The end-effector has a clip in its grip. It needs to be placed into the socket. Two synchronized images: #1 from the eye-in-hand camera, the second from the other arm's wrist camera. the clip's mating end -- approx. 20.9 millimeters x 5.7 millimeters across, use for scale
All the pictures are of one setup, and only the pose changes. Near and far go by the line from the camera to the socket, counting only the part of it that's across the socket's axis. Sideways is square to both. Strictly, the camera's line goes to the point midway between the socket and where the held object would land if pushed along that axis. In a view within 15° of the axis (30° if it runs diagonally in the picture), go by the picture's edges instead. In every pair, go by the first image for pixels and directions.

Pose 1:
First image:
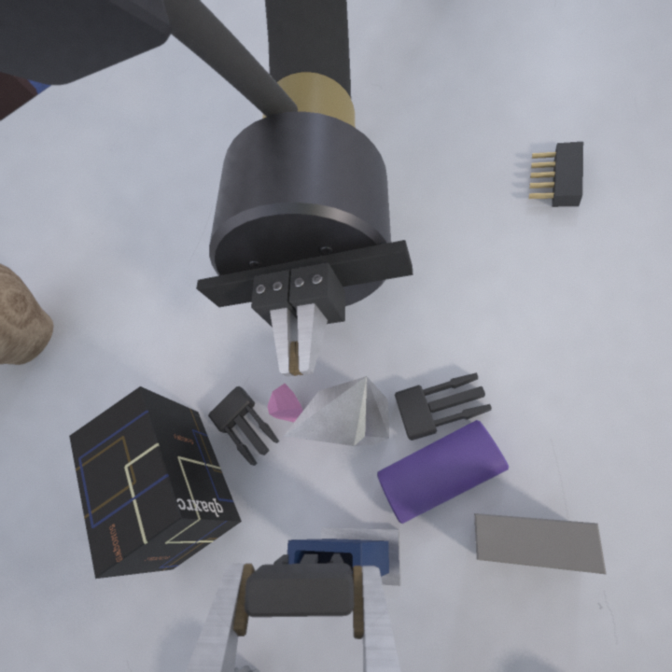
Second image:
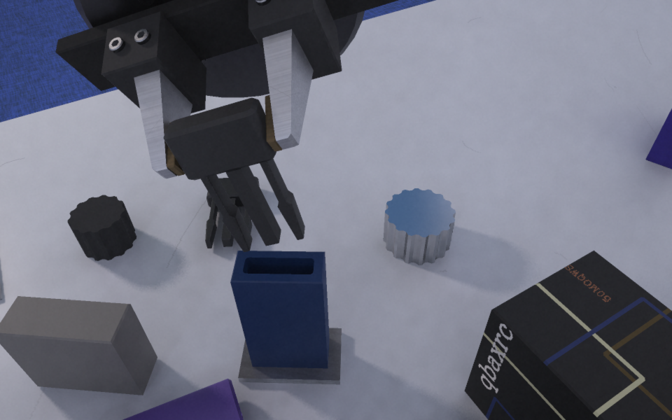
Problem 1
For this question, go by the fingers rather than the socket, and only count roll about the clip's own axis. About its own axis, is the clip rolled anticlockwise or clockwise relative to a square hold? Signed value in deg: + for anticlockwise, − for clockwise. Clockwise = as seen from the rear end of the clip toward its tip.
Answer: +2
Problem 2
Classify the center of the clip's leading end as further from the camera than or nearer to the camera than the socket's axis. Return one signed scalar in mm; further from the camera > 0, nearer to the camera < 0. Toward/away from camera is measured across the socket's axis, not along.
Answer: 0
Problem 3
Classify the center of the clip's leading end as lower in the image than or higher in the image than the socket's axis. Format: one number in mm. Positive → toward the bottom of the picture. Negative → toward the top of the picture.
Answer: 0
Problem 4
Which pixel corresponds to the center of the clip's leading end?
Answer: [311, 563]
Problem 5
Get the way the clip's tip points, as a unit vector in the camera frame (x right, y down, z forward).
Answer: [0.01, 0.36, 0.93]
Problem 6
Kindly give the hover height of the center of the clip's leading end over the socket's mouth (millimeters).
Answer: 12 mm

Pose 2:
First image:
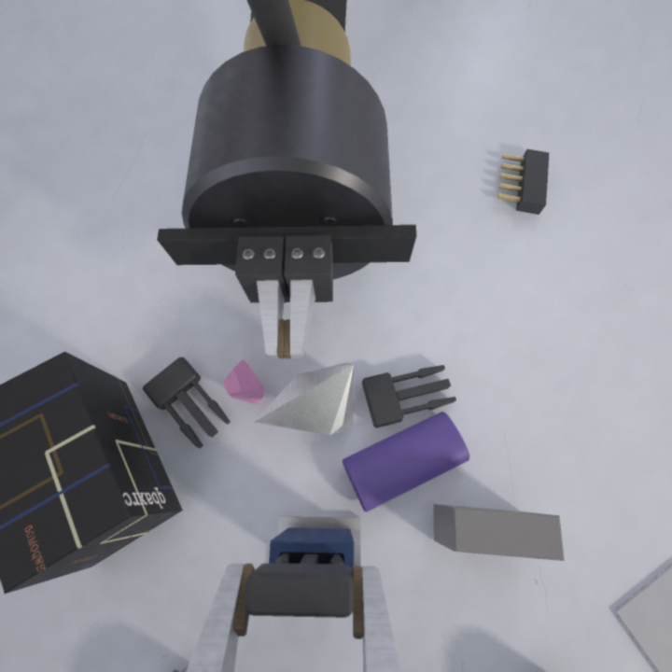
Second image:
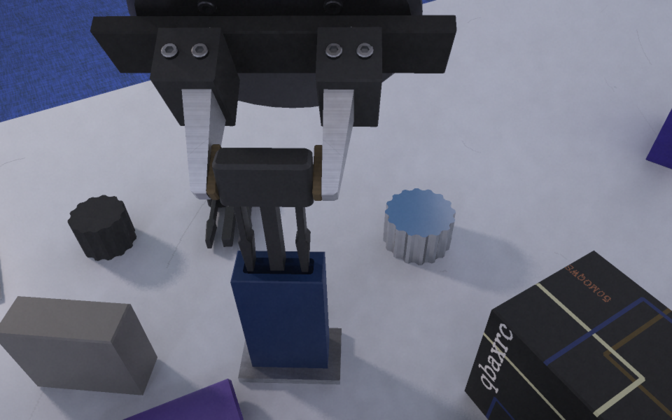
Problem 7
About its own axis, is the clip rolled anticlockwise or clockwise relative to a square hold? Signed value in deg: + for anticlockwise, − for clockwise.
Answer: 0
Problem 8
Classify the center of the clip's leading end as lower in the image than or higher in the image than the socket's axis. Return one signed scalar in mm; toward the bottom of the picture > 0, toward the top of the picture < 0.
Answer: 0
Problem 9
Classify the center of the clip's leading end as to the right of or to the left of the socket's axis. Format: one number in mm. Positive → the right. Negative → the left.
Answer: 0
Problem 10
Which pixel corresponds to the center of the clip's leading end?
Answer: [311, 563]
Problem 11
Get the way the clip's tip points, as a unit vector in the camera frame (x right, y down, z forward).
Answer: [0.01, 0.36, 0.93]
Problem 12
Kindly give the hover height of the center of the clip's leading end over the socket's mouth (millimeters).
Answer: 1 mm

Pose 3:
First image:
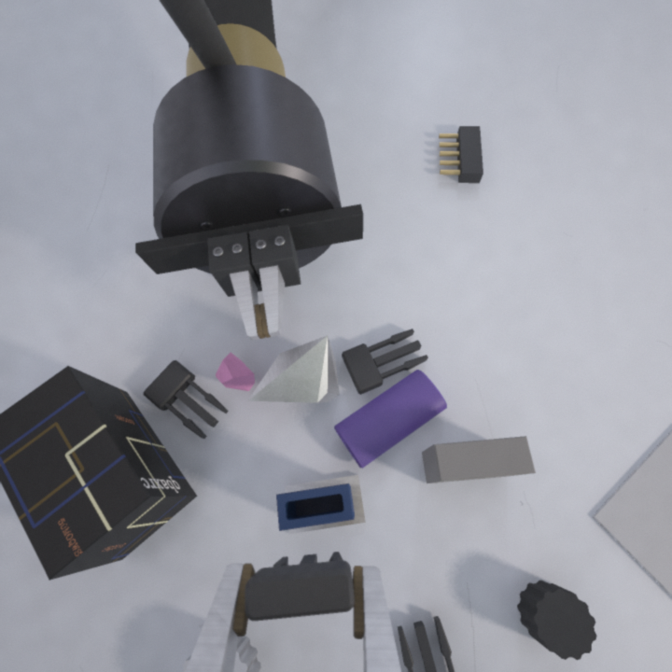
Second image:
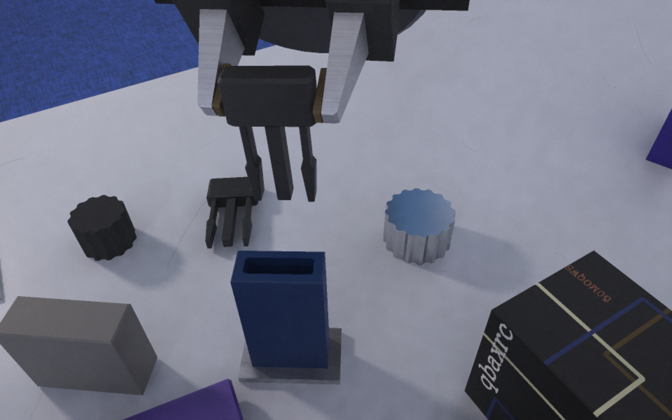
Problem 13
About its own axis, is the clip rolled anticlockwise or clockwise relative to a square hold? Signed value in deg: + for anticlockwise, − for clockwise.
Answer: +6
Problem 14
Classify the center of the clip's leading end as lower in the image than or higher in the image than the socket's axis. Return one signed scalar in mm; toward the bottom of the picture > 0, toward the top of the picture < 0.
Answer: +17
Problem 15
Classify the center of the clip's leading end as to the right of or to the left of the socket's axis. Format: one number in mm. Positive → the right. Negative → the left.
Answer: +1
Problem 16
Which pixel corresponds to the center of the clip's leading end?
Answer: [311, 563]
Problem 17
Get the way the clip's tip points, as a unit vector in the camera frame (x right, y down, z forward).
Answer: [0.01, 0.36, 0.93]
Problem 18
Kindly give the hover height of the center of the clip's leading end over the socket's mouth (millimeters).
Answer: 14 mm

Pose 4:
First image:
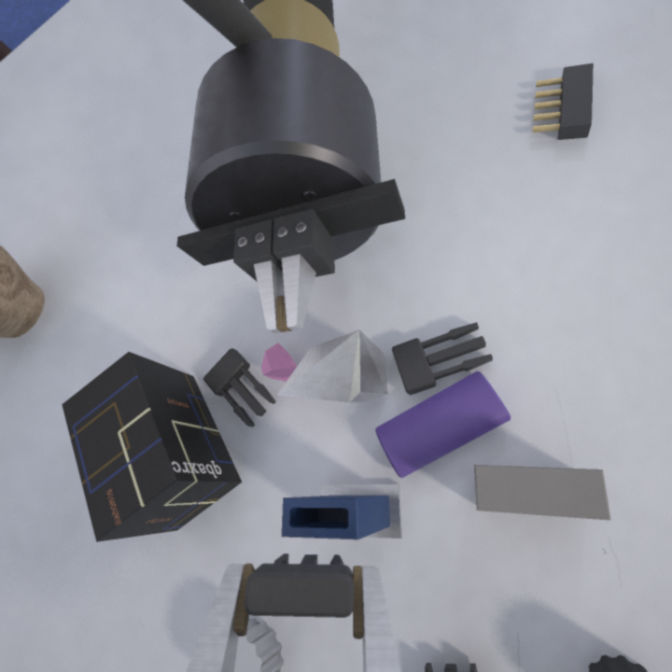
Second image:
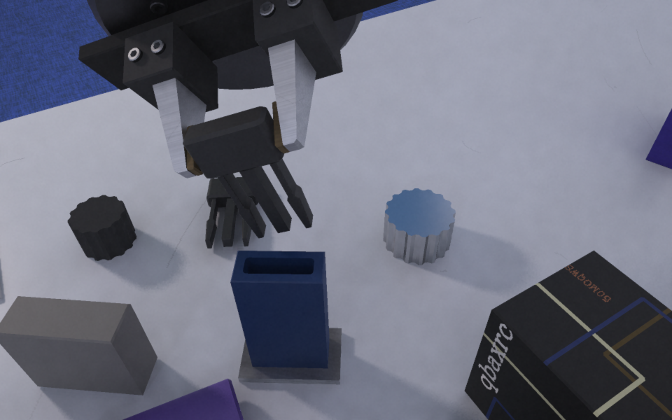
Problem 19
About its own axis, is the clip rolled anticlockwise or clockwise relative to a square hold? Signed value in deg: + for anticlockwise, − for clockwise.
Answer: 0
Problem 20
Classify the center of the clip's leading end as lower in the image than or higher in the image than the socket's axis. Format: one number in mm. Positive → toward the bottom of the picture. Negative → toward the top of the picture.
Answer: +13
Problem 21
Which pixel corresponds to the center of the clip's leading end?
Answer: [311, 563]
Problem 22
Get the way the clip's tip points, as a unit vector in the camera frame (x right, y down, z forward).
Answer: [0.01, 0.36, 0.93]
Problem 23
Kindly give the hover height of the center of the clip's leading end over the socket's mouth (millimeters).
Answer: 4 mm

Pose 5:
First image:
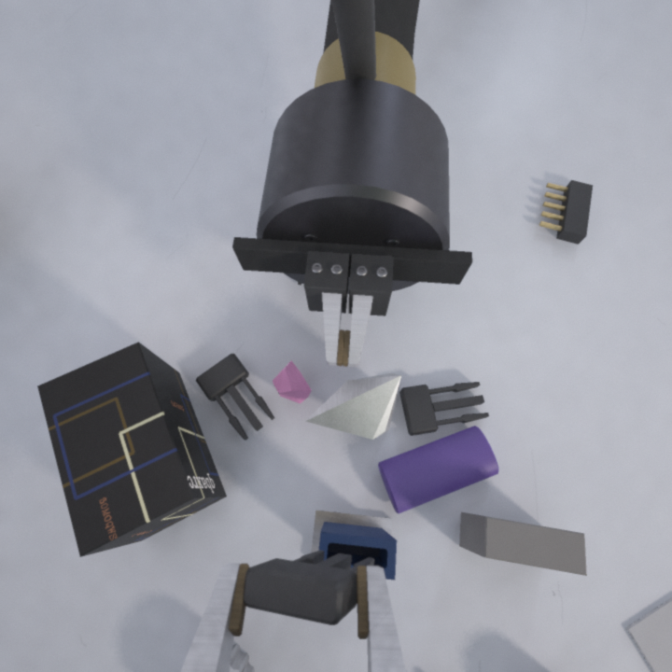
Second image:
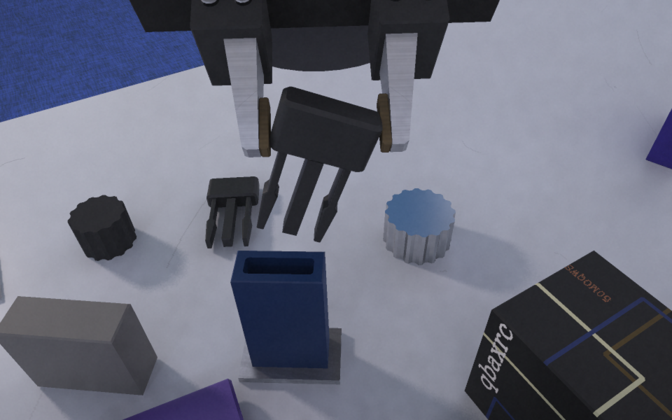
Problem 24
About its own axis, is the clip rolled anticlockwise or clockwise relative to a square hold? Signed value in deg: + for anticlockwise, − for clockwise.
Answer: -4
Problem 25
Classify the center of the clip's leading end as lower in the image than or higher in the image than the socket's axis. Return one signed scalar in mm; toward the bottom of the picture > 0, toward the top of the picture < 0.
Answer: 0
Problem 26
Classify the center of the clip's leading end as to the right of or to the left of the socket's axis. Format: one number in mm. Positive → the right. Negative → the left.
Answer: -5
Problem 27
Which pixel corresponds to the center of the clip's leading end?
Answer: [345, 563]
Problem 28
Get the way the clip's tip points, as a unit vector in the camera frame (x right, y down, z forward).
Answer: [0.32, 0.33, 0.89]
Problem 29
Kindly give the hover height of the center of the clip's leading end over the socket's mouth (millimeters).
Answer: 16 mm

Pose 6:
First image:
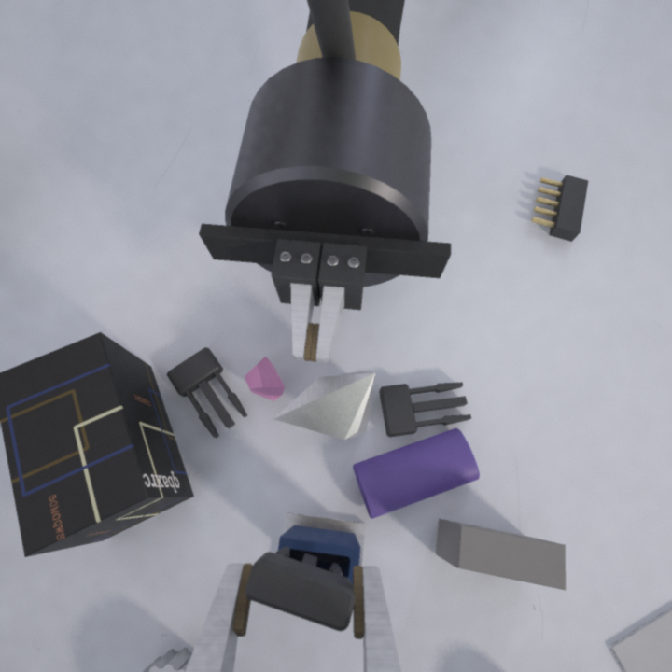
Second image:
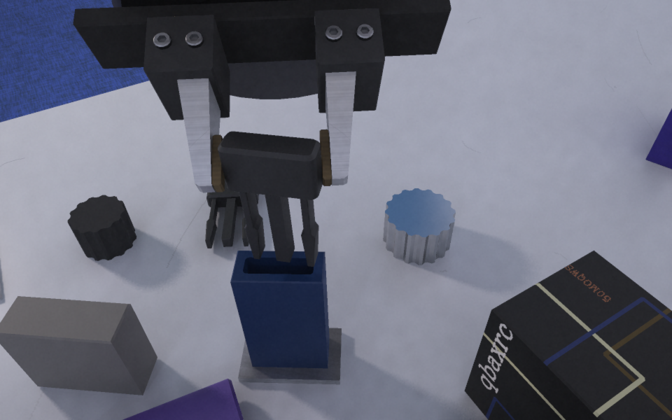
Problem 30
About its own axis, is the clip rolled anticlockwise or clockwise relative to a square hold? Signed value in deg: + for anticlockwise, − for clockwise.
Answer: -16
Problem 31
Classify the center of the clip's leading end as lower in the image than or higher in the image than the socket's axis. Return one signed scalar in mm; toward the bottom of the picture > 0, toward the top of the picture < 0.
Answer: 0
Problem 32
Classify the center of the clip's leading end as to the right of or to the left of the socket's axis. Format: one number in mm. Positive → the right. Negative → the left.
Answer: -3
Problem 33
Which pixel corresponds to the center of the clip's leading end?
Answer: [308, 564]
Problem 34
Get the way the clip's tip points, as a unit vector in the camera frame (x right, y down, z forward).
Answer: [-0.01, 0.36, 0.93]
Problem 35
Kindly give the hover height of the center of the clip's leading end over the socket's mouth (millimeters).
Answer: 5 mm
